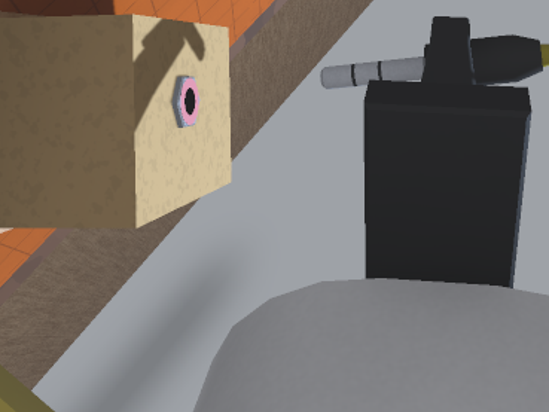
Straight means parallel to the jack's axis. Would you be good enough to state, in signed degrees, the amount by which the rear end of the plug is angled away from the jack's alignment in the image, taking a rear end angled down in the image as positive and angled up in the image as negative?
-5°

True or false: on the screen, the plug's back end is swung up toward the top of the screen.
True

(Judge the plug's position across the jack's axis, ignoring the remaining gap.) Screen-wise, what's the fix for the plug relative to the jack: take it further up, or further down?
Take it further down on the screen.

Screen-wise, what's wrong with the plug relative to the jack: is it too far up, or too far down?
It's too far up on the screen.

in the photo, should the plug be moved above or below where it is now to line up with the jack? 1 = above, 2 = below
2

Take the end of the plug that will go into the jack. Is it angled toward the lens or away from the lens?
Away from the lens

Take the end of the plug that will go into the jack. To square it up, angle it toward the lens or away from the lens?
Toward the lens

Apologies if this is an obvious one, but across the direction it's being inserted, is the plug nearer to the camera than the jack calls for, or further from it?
further
